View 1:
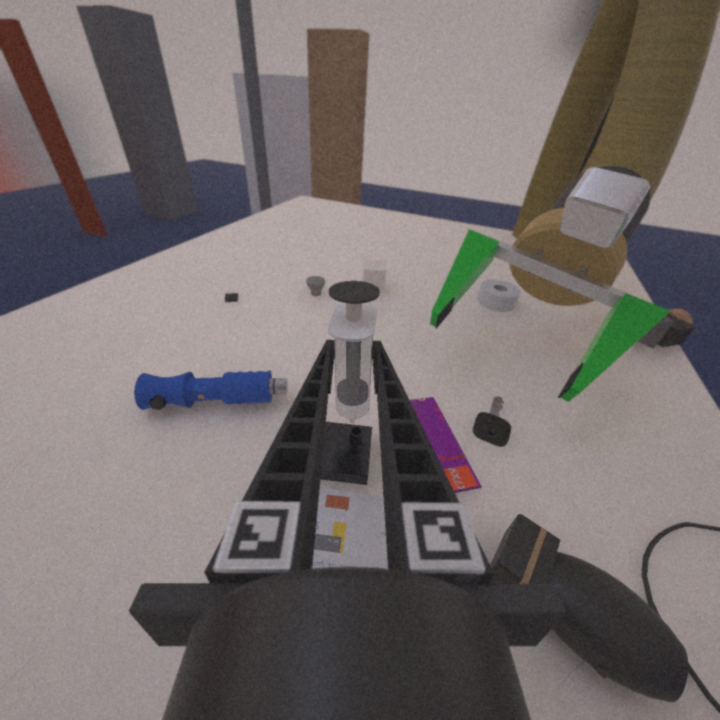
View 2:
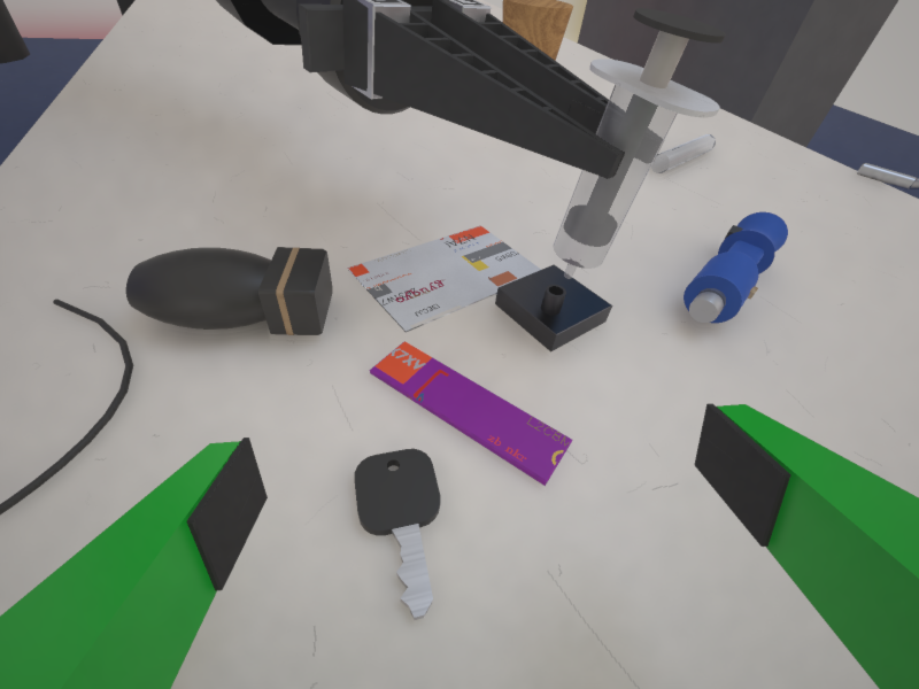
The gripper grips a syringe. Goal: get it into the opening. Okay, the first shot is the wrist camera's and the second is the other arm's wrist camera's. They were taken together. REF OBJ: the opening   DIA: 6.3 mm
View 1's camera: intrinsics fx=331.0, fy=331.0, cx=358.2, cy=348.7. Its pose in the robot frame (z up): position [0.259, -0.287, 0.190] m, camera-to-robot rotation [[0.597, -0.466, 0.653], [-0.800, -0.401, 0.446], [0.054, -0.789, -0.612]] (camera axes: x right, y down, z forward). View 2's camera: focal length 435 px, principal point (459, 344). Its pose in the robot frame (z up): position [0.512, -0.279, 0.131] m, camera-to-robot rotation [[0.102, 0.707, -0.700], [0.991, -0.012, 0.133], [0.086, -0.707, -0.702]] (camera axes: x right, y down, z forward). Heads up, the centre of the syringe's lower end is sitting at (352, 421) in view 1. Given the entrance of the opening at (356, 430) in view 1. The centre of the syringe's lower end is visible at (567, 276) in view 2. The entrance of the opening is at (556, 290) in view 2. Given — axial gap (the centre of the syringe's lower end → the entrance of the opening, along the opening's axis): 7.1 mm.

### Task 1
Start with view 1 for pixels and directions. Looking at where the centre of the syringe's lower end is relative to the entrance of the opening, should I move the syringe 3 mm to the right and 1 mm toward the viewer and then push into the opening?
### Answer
No. Swing the syringe's top 2.1 degrees to the right and 4.8 degrees toward the viewer, pivoting on its tip. Then make that move, and guide it straight in.
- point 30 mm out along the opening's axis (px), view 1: (359, 397)
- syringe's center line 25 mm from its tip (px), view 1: (352, 390)
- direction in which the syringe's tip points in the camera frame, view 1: [-0.02, 0.84, 0.54]
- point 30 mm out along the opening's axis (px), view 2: (575, 227)
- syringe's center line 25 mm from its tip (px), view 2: (590, 223)
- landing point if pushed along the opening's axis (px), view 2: (563, 289)
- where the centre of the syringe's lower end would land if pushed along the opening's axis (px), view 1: (351, 428)
